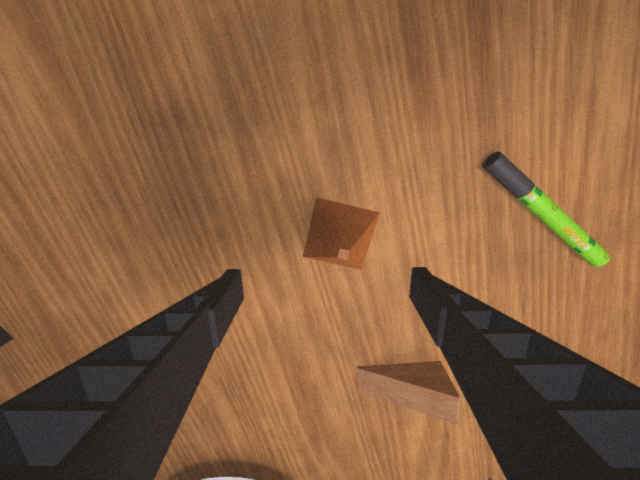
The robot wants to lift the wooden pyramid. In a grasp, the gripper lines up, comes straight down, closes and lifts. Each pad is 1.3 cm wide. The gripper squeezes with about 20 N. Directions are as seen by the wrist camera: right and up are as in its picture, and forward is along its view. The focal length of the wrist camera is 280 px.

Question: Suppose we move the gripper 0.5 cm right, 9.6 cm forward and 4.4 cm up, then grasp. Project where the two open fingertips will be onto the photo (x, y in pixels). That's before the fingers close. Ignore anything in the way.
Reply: (281, 210) and (377, 208)

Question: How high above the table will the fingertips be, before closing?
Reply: 2.3 cm

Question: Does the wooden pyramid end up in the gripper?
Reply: No.

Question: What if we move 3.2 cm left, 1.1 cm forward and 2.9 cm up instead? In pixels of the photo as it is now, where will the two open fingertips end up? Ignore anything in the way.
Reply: (183, 221) and (336, 219)

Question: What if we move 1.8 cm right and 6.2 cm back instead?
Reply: (247, 326) and (576, 324)

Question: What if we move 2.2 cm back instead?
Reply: (226, 293) and (428, 291)

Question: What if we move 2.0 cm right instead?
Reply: (286, 284) and (454, 282)

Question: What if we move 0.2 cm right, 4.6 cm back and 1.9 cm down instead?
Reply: (207, 372) and (470, 371)

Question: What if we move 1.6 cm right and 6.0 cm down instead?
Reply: (277, 416) and (444, 416)

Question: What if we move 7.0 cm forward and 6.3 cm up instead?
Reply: (270, 179) and (378, 177)
